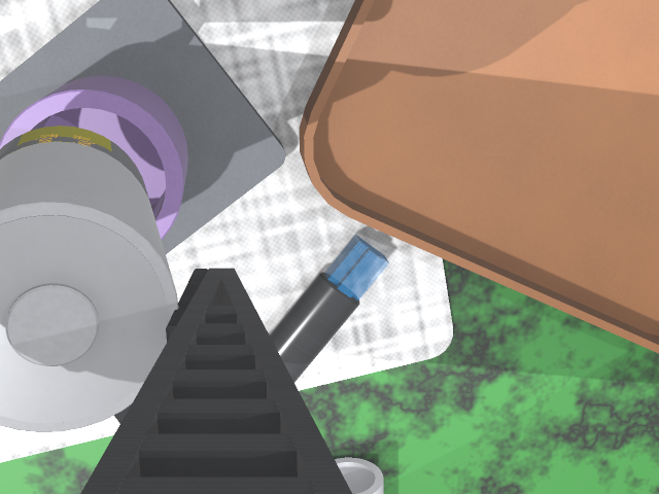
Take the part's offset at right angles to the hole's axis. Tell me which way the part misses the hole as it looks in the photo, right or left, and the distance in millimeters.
Left, 2 millimeters
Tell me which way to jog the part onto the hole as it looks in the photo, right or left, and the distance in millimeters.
Right, 2 millimeters
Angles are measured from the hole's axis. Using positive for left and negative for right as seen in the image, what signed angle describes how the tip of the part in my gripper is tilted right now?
8.8°
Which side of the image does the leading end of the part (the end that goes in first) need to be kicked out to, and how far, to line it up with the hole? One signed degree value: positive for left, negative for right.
-8.8°
